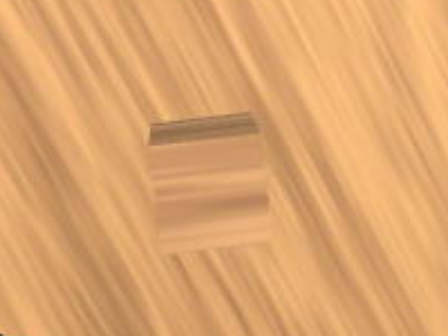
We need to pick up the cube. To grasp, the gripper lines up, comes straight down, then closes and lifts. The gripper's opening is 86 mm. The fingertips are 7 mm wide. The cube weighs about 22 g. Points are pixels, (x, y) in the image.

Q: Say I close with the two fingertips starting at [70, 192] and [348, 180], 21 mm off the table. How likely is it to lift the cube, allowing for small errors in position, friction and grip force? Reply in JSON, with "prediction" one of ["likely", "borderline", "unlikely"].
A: {"prediction": "likely"}
